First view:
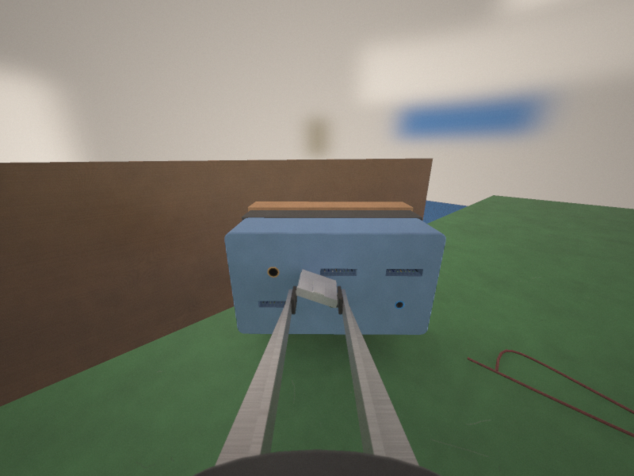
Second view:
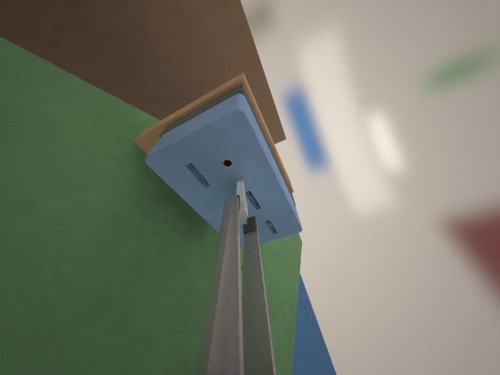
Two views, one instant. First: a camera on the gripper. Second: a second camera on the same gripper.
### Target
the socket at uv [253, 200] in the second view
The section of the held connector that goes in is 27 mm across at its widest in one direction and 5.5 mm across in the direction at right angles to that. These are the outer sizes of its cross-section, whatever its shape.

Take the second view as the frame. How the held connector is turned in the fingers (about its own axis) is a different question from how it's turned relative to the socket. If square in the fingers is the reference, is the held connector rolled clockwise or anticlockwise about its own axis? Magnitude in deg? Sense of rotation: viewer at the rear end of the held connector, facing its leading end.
20° clockwise
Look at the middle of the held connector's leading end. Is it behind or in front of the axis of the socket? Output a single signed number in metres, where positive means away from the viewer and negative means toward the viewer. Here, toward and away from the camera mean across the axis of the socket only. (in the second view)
-0.0123
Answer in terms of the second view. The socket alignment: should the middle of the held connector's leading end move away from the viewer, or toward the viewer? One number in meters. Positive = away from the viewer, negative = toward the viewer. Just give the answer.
0.0123
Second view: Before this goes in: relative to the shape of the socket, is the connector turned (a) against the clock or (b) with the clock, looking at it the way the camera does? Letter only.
b
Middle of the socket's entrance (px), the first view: [338, 272]
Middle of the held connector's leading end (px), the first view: [318, 277]
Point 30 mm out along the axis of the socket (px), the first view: [342, 295]
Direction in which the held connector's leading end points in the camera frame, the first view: [0.04, -0.34, 0.94]
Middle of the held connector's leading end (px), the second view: [242, 192]
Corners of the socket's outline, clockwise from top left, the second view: [244, 192], [249, 190], [261, 208], [256, 210]
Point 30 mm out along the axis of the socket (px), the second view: [254, 225]
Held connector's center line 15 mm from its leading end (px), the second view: [242, 203]
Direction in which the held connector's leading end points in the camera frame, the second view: [-0.02, -0.64, 0.77]
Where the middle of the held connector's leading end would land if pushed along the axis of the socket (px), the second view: [242, 192]
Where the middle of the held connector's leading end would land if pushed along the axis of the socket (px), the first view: [318, 277]
